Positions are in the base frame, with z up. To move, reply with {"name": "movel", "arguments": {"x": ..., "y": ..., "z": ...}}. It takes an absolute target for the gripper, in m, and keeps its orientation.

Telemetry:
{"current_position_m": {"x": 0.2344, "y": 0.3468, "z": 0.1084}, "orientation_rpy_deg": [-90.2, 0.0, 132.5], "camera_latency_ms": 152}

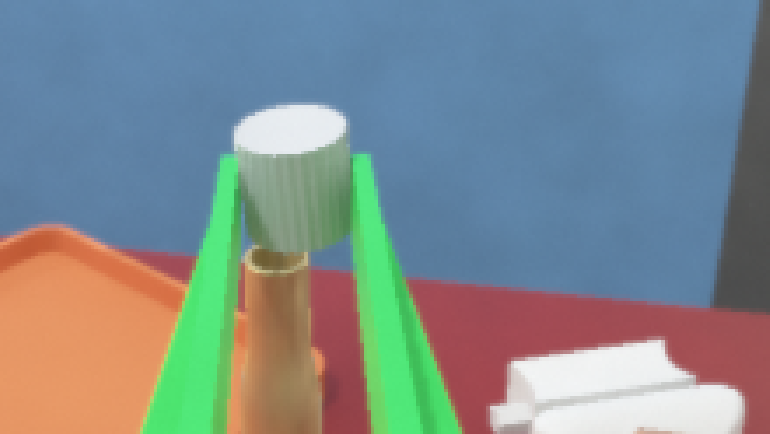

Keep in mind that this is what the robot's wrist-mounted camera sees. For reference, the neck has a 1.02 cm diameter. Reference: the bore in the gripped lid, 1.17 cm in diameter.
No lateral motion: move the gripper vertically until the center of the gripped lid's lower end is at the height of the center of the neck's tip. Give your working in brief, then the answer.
Now at {"x": 0.2344, "y": 0.3468, "z": 0.1084}
Move by {"x": 0.0000, "y": 0.0000, "z": -0.0096}
x: 0.2344 + 0.0000 = 0.2344
y: 0.3468 + 0.0000 = 0.3468
z: 0.1084 - 0.0096 = 0.0988
Answer: {"name": "movel", "arguments": {"x": 0.2344, "y": 0.3468, "z": 0.0988}}
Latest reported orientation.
[-90.2, 0.0, 132.5]
